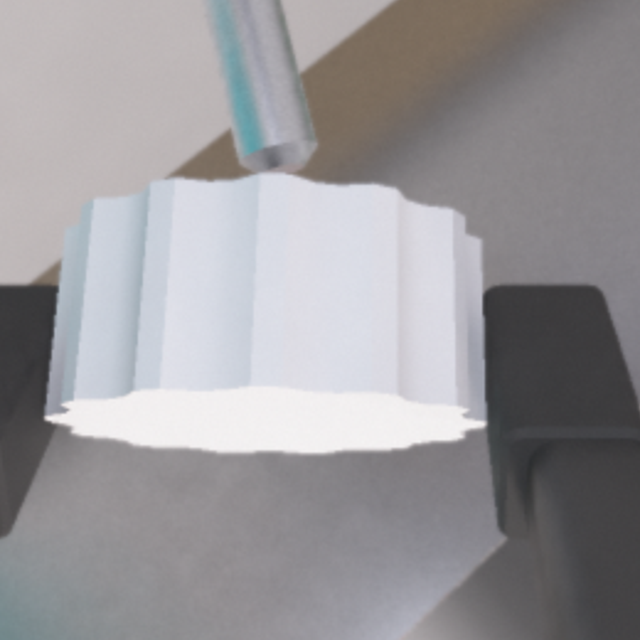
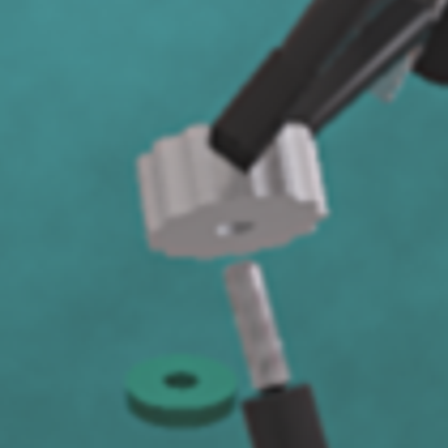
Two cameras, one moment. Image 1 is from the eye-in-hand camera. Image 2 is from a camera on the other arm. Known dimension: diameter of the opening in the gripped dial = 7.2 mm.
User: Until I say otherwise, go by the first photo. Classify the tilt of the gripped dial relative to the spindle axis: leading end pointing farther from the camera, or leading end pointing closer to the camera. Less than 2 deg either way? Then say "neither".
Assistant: farther
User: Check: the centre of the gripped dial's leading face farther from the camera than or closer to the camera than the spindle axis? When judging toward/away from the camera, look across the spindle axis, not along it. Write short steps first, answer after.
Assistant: The first photo: leading end at (276, 244), spindle at (282, 170)
The second photo: leading end at (236, 228), spindle at (238, 262)
Let g be the gap along the axis, d the offset away from the first photo's camera, and s the offset to the right in the first photo
s ≈ -1.9 mm
In the first photo it looks 5.9 mm out along the axis: 0.98 g + 0.22 d = 5.9
In the second photo it looks 1.4 mm across the axis (right is positive): -0.99 d + 0.14 s = 1.4
Solving: g = 6.4 mm, d = -1.7 mm
=> closer
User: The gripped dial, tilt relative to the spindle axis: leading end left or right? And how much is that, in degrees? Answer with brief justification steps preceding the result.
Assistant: Leading end at (276, 244)
10 mm back along its center line: (271, 364)
If it were straight, that would be at (304, 362)
The difference has a component of 31.7 px left
At about 12.47 px/mm, that's 31.7 / 12.47 = 2.5 mm
Its rear end leans asin(2.5 / 10) = 14° that way, so its leading end points right
=> right, 14 deg
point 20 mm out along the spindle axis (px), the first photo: (338, 400)
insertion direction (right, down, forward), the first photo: [-0.25, -0.95, 0.21]
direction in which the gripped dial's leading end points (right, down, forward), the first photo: [0.00, -0.93, 0.37]
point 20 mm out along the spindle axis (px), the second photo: (209, 159)
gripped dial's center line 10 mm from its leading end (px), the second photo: (228, 178)
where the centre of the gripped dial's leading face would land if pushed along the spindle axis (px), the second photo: (245, 261)
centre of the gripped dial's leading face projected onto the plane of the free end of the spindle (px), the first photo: (259, 171)
